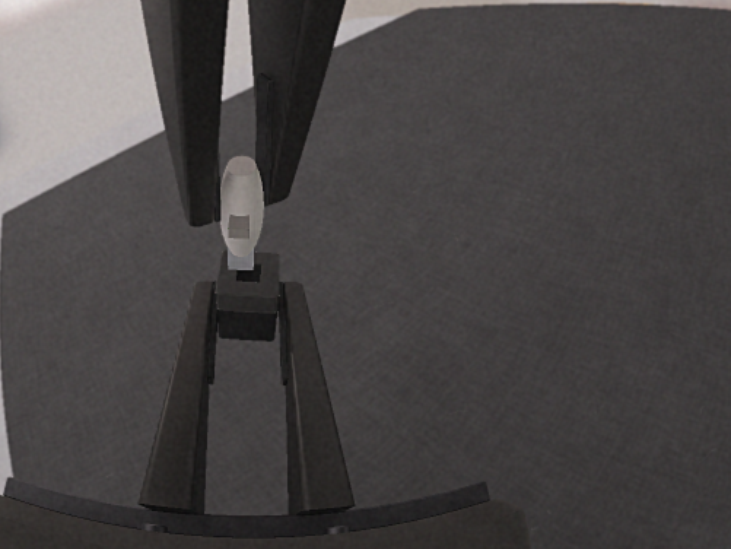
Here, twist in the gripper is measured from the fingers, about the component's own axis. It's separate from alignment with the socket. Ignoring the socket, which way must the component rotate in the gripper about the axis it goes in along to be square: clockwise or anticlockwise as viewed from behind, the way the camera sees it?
anticlockwise
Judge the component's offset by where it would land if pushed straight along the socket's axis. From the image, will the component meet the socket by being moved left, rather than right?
No
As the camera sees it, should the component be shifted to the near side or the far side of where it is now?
the far side
